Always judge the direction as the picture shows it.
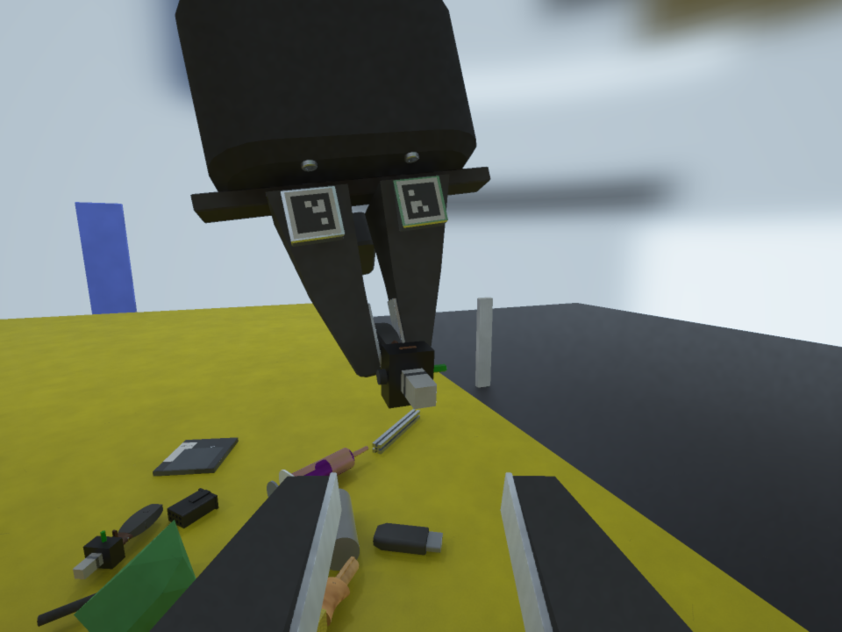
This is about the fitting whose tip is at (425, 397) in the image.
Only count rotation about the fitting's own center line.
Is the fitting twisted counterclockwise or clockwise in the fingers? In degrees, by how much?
Clockwise, 8°

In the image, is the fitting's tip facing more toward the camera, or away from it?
Toward

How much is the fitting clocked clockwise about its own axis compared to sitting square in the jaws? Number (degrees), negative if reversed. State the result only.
8
